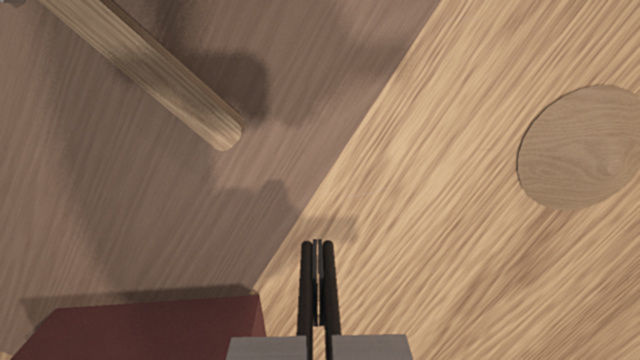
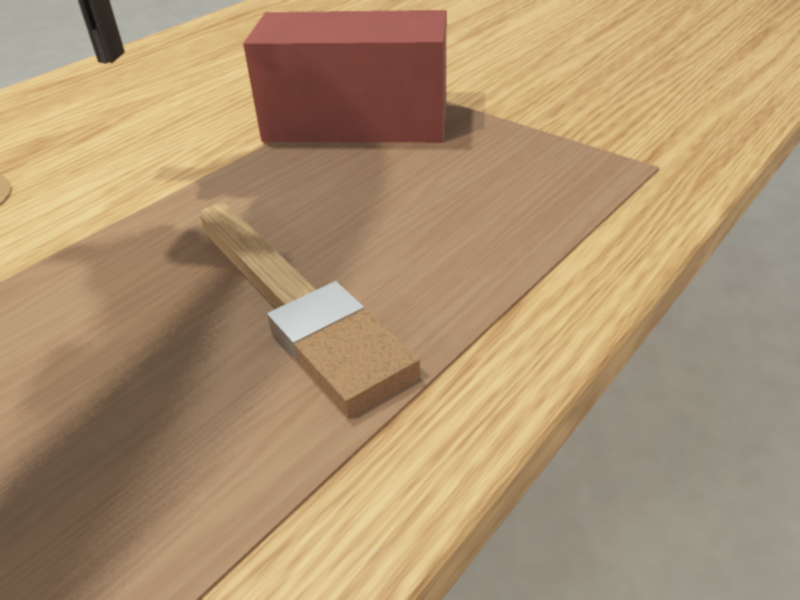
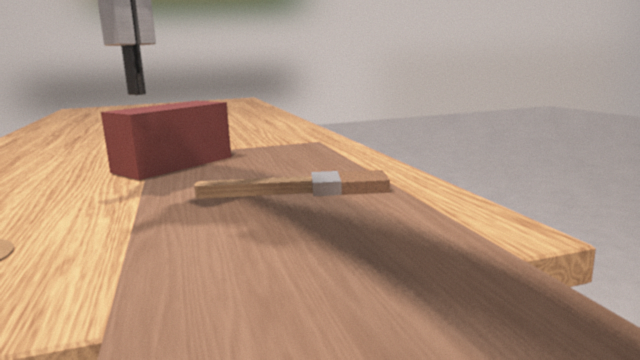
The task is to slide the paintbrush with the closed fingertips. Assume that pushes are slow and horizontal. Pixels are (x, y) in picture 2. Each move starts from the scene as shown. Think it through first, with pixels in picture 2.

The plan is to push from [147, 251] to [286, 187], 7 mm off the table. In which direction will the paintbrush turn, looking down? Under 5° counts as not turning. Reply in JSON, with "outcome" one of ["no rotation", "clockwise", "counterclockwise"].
Center of mass: [300, 303]
Looking along the push, its line passes 98 mm left of the center of mass.
Pushing on the left turns it clockwise.
Answer: {"outcome": "clockwise"}

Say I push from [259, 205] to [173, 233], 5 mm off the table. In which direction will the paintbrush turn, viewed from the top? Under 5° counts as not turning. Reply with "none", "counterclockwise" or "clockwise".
Center of mass: [300, 303]
Looking along the push, its line passes 102 mm right of the center of mass.
Pushing on the right turns it counterclockwise.
Answer: counterclockwise
